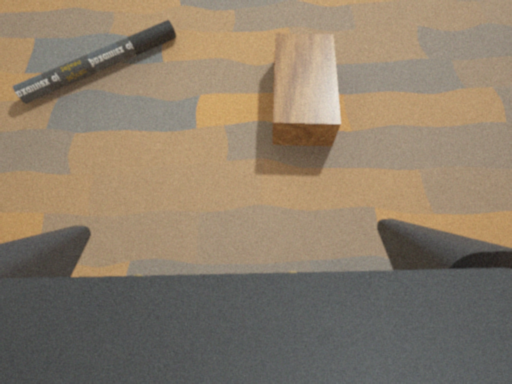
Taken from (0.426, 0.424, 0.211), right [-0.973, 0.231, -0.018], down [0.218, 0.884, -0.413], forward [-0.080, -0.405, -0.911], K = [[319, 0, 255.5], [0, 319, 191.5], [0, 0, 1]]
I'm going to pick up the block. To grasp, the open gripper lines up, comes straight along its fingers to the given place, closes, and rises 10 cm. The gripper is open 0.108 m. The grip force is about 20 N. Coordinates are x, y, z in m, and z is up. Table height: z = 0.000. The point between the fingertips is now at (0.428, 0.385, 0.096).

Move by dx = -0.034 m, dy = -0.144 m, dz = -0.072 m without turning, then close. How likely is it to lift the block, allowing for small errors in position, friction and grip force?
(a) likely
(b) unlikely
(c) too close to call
b

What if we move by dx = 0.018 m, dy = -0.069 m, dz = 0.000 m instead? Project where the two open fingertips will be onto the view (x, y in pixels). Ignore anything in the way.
(48, 100) and (282, 94)

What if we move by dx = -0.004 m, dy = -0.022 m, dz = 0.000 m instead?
(99, 179) and (365, 172)

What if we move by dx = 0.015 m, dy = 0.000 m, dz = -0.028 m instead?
(86, 257) and (324, 252)

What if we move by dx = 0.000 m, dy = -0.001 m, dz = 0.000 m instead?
(89, 228) and (375, 222)

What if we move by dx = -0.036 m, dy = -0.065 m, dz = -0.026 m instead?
(178, 118) and (377, 113)

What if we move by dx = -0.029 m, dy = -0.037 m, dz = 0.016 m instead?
(143, 112) and (423, 105)

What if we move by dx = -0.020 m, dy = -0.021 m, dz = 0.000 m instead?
(137, 172) and (402, 166)
